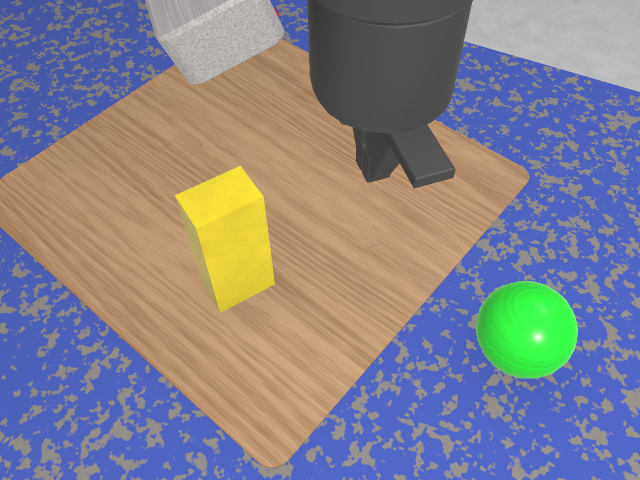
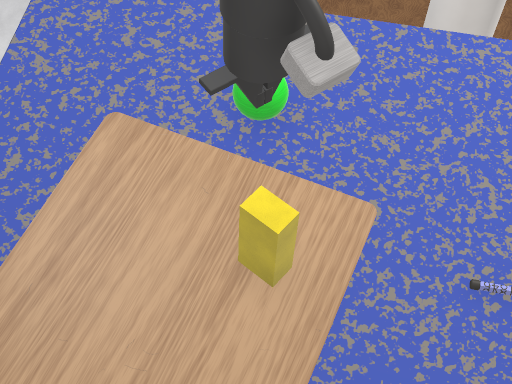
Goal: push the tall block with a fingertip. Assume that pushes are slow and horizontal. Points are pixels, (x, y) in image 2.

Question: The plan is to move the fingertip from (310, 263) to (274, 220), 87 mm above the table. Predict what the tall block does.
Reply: It starts to tip over.
